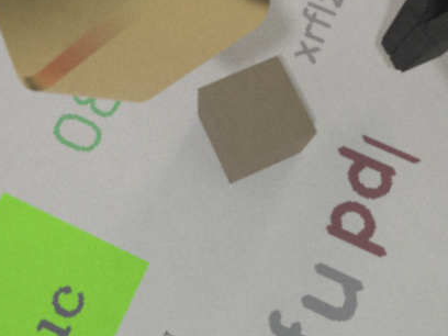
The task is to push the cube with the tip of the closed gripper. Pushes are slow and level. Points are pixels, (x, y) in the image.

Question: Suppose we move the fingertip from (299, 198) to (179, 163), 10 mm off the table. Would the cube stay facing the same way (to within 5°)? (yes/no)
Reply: no
